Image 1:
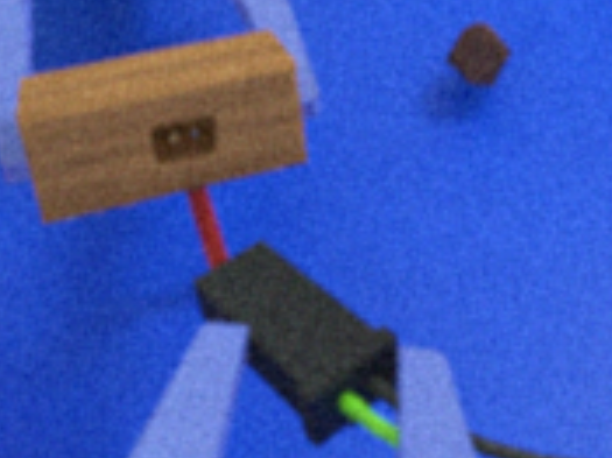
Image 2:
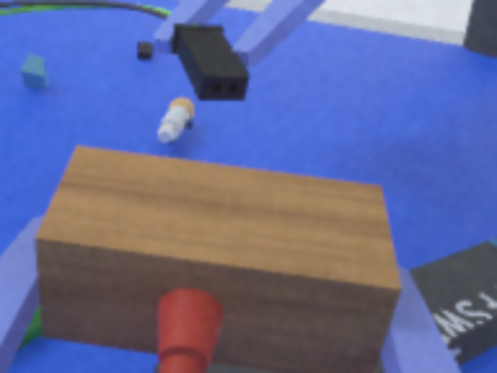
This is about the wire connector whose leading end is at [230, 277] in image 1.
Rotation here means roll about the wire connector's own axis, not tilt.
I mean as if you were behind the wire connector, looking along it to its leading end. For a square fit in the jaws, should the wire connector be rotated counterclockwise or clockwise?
Clockwise
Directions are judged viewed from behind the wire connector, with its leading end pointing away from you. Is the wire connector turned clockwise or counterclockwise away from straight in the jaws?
Counterclockwise
